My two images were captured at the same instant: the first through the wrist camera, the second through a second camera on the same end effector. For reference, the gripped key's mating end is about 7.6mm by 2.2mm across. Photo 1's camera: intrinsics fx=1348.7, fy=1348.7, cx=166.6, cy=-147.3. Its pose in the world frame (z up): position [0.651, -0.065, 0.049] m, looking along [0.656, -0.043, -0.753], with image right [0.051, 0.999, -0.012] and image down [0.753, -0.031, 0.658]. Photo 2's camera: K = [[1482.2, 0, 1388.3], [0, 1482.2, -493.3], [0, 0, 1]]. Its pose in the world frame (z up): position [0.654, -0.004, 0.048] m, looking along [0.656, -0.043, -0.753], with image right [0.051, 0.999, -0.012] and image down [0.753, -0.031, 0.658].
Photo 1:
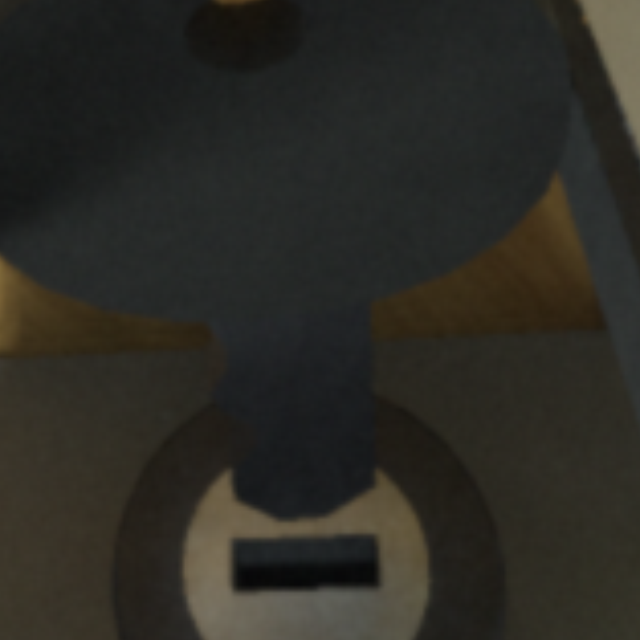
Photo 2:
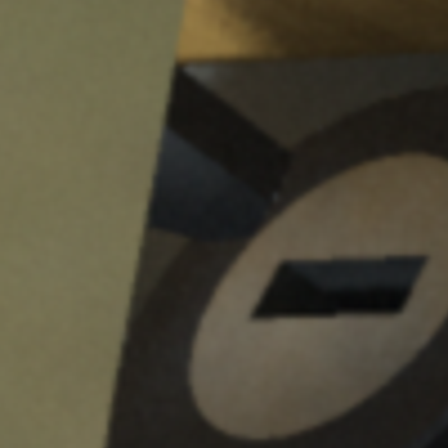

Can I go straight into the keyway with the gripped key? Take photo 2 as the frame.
No. Twist the gripped key 3.5 degrees clockwise, as seen from its rear end. Then push it straight in.
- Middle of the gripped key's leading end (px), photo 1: [300, 498]
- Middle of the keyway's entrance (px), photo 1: [304, 563]
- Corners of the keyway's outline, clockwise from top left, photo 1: [230, 539], [376, 533], [382, 588], [231, 593]
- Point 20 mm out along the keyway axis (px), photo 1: [282, 387]
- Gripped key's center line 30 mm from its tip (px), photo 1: [259, 146]
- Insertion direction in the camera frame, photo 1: [0.12, 0.75, 0.65]
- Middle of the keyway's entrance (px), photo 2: [340, 287]
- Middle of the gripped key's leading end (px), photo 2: [243, 216]
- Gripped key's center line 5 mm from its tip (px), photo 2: [174, 167]
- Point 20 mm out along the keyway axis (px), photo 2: [63, 93]
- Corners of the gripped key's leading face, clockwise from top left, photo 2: [232, 195], [278, 190], [254, 237], [207, 242]
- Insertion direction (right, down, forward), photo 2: [0.12, 0.75, 0.65]
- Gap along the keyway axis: 8.2 mm
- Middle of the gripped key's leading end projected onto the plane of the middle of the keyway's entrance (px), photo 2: [344, 287]
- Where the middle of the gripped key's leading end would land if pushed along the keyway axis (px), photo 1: [308, 562]
